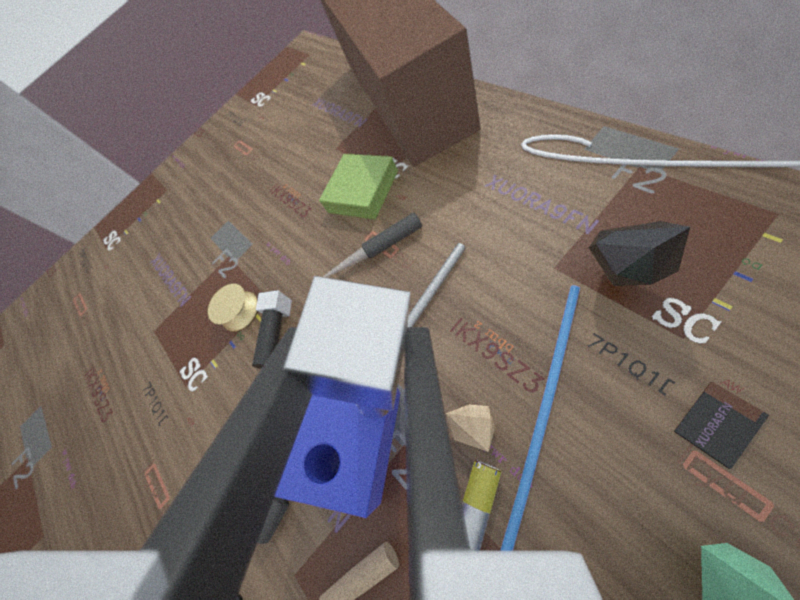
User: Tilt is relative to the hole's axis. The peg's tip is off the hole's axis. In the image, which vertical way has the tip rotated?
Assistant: Down
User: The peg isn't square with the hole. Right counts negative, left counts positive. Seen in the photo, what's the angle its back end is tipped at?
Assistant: -5°
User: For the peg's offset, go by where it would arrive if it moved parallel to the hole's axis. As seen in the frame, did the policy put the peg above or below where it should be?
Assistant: Above
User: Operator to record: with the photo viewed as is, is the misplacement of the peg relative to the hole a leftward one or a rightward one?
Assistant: Rightward
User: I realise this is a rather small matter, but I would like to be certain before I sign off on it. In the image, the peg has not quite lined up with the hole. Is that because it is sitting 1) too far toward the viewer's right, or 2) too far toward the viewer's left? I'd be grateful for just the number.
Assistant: 1
